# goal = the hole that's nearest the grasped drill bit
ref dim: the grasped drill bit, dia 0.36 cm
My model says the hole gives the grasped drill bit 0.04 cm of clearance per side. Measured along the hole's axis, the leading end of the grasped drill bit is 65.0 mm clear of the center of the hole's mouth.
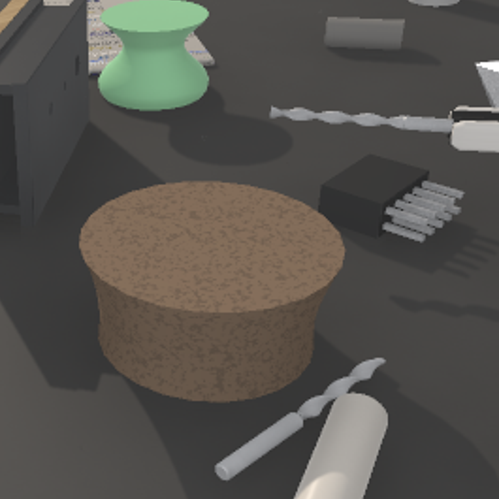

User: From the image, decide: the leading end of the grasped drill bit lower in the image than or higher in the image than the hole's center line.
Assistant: Higher
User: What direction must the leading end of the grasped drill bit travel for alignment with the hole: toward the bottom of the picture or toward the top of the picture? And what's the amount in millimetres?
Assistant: 2 mm down
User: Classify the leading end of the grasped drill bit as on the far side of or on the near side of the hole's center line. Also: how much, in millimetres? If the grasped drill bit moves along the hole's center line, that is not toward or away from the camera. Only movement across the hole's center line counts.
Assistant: Hard to tell from this view: probably between 8 mm to the near side and 3 mm to the far side. I'd look again from closer, or from another side.
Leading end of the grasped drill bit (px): (270, 112)
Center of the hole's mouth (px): (50, 108)
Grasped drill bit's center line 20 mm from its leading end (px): (345, 118)
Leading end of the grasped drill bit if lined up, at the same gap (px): (270, 118)
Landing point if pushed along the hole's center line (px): (49, 102)
